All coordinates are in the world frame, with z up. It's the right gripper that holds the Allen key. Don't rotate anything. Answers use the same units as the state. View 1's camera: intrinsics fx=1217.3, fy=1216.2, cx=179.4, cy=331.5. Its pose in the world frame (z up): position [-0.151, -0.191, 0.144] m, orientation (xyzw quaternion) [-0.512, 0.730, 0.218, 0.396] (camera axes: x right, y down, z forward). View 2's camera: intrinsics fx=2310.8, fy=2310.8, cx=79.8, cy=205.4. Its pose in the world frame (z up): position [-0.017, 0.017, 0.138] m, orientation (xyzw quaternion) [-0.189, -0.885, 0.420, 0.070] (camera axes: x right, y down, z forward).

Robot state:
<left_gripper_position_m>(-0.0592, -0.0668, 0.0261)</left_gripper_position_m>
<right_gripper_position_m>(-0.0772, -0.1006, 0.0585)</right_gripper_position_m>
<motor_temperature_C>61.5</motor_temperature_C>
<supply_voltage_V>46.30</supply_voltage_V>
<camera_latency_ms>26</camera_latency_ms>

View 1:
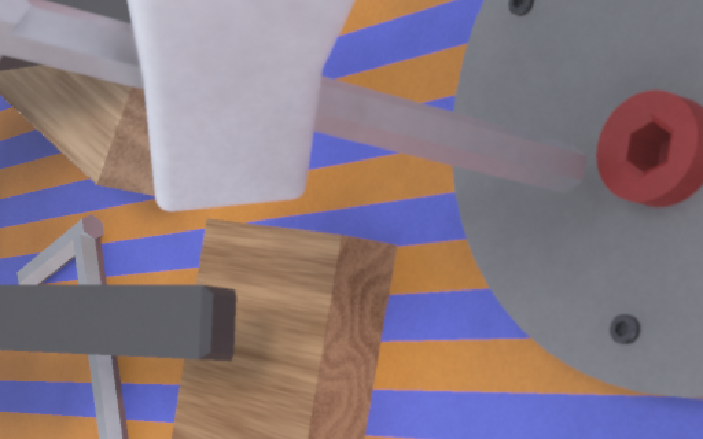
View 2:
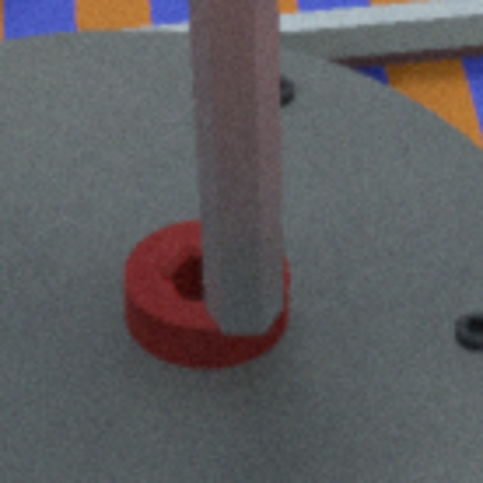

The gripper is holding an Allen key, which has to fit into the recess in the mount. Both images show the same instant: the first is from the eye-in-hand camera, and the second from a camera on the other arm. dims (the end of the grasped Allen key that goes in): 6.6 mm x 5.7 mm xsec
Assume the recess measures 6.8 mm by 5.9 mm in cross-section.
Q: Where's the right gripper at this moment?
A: (-0.0772, -0.1006, 0.0585)
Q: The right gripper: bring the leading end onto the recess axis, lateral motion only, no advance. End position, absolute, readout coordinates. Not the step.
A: (-0.0780, -0.1096, 0.0585)
